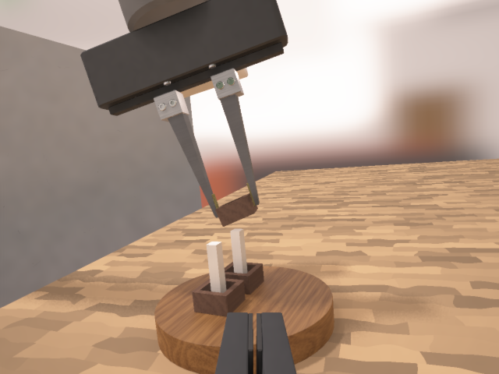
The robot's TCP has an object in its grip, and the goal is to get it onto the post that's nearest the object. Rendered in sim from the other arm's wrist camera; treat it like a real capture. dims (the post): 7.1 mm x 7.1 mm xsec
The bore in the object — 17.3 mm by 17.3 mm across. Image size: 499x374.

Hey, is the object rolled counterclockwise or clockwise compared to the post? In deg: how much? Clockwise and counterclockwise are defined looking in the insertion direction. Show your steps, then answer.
Across its bottom, its midline runs from (225, 224) to (256, 210)
Matched to the post, that would run from (227, 222) to (255, 211)
So it's rolled about 19° counterclockwise
Final answer: counterclockwise, 19 degrees

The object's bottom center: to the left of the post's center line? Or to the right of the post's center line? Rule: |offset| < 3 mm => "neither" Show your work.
Bottom at (241, 217), post at (236, 230)
Gap along the axis ≈ 6.9 mm
Pushed straight on, it lands at (242, 226)
Its miss has a component of 5.4 px right
Scale that way ≈ 1.39 px/mm
Offset = 5.4 / 1.39 = 3.9 mm
Final answer: right

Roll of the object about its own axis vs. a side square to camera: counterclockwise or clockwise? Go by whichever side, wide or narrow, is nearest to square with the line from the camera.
clockwise

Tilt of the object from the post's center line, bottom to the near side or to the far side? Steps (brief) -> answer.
If it were straight, the object would be seen about 78° from end-on
It's seen about 85° from end-on
Its rear end leans 85 - 78 = 7° to the far side, so its bottom points to the near side
Final answer: near side

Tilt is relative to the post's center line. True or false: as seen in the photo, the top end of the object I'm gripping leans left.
True

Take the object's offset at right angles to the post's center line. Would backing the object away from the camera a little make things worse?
Yes

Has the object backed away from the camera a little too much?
Yes

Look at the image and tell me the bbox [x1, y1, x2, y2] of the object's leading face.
[222, 208, 258, 227]

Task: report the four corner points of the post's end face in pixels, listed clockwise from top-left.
(230, 231), (234, 228), (243, 228), (239, 231)

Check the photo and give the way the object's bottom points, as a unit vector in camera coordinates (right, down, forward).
[0.41, 0.91, 0.03]

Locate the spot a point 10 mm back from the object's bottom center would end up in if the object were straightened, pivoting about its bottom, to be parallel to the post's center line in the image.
(239, 204)
